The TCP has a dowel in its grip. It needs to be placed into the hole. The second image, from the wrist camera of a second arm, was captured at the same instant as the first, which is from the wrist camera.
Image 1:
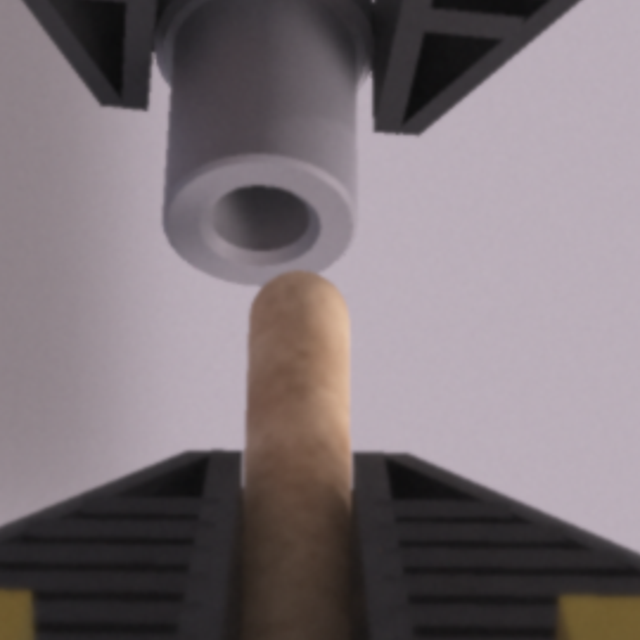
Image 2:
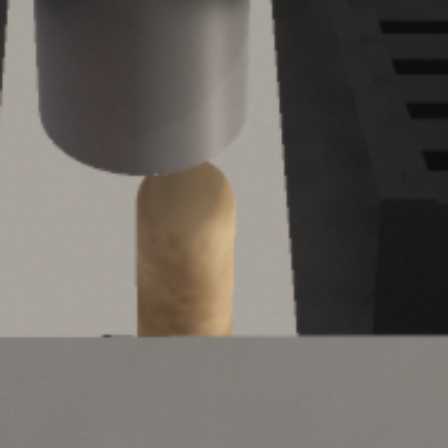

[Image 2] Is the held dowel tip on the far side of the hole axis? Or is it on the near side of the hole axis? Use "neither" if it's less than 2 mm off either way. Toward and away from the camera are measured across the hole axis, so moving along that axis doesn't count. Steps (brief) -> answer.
Image 2: tip at (185, 169), hole at (143, 108)
Image 1: tip at (299, 283), hole at (260, 226)
Let g be the gap along the axis, d the offset away from image 2's camera, and s the offset to the right in image 2
s ≈ 2.9 mm
In image 2 it looks 4.3 mm out along the axis: 0.76 g - 0.65 d + 0.01 s = 4.3
In image 1 it looks 4.0 mm out along the axis: 0.75 g + 0.66 d + 0.05 s = 4.0
Solving: g = 5.4 mm, d = -0.3 mm
Answer: neither
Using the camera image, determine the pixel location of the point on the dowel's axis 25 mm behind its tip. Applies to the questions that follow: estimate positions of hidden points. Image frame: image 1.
(296, 580)
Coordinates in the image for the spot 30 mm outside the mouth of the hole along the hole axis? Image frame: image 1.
(251, 575)
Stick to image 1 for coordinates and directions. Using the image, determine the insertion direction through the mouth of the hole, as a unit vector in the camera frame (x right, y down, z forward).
[0.00, -0.81, 0.58]
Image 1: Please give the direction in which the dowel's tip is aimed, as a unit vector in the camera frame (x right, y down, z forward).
[0.00, -0.81, 0.58]
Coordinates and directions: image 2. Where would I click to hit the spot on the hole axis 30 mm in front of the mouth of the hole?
(147, 404)
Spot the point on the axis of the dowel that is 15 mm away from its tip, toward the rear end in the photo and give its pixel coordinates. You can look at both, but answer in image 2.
(184, 319)
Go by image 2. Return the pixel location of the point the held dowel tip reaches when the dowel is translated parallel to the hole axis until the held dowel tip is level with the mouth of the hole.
(185, 111)
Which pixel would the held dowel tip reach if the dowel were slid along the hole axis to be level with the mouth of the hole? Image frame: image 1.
(299, 227)
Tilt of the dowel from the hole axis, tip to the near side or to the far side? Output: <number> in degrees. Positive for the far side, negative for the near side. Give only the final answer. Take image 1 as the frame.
0
